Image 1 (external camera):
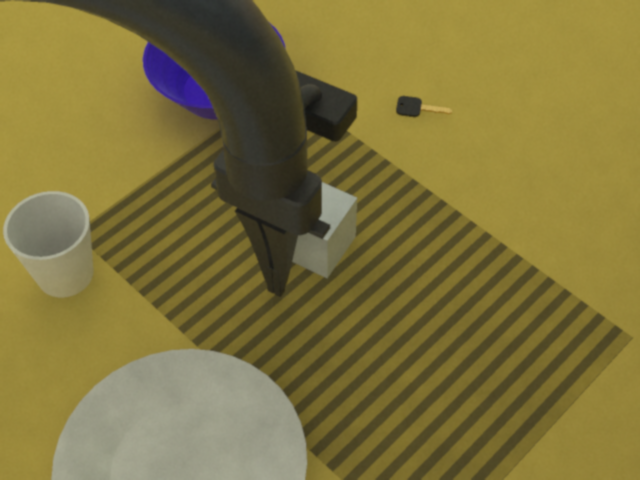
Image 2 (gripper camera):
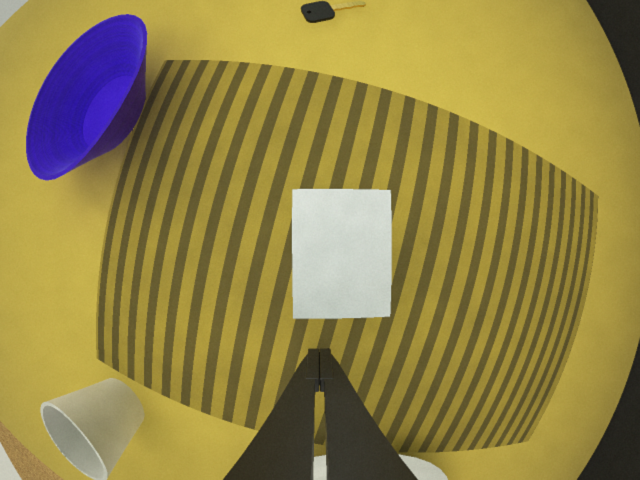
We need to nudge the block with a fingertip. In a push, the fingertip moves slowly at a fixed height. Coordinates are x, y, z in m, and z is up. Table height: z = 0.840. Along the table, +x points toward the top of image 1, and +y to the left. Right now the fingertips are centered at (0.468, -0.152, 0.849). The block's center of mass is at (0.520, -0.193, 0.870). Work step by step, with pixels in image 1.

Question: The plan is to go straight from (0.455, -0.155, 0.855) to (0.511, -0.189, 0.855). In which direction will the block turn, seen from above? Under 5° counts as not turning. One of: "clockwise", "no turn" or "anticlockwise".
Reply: Center of mass: (322, 229)
Path: (279, 299) to (317, 246)
Looking along the push, its line passes 0.001 m right of the center of mass.
That leaves almost no lever to turn it.
Answer: no turn
